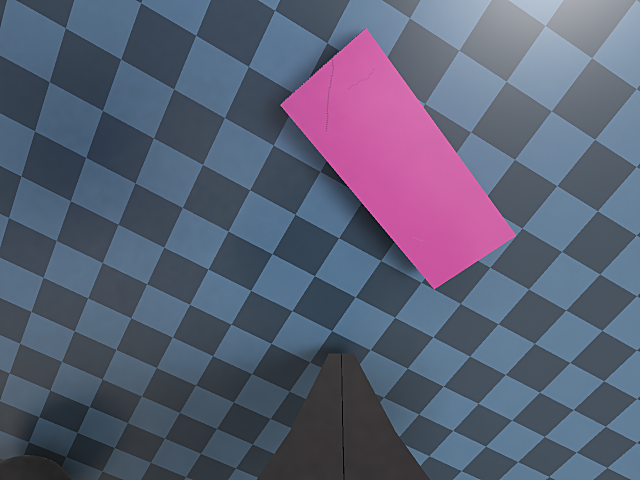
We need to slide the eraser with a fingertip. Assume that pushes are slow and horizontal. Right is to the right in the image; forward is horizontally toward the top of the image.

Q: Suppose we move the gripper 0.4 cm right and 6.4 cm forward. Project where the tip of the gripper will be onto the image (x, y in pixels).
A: (367, 121)

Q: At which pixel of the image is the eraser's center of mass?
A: (400, 166)

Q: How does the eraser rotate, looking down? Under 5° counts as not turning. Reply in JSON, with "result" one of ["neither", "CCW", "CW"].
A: {"result": "CW"}
